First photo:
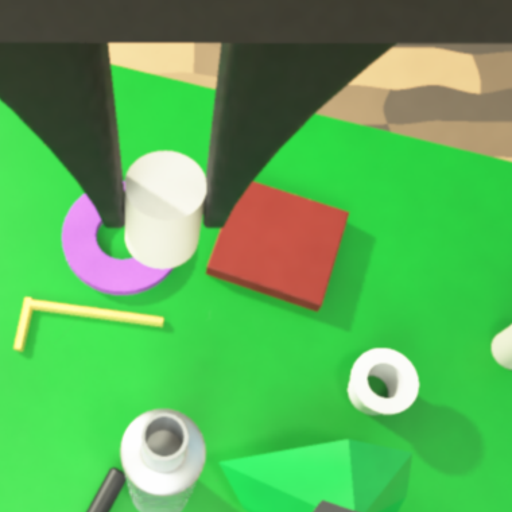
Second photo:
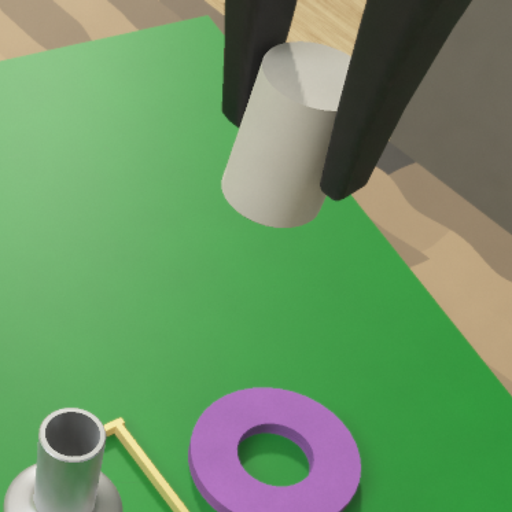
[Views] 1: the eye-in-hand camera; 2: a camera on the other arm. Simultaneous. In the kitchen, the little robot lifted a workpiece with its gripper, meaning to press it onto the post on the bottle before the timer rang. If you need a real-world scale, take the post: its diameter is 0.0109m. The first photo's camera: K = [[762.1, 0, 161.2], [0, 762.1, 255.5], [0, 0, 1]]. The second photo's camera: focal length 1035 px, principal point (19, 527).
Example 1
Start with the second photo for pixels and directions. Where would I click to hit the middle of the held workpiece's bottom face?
(270, 194)

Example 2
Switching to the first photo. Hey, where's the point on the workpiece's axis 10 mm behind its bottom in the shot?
(163, 211)

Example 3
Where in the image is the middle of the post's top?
(164, 436)

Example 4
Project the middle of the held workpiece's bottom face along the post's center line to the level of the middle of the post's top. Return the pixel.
(160, 287)

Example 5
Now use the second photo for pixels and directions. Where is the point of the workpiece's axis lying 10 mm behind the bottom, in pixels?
(293, 136)

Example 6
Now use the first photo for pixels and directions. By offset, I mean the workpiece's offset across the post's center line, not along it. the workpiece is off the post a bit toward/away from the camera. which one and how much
away, 35.6 mm

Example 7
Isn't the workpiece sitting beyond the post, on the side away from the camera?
Yes

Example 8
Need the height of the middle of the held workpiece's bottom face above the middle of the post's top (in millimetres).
29.8

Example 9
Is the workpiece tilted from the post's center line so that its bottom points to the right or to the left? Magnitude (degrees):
1 degree left

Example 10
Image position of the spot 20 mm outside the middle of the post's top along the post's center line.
(165, 419)

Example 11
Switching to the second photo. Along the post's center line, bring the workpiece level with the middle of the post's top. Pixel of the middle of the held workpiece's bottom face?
(229, 331)

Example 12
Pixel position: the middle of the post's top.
(72, 433)

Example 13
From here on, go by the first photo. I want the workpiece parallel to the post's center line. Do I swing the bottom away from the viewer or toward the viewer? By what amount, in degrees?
5 degrees away

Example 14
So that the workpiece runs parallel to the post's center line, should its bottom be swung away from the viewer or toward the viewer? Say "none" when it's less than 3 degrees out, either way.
away

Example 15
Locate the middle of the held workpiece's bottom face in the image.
(161, 236)
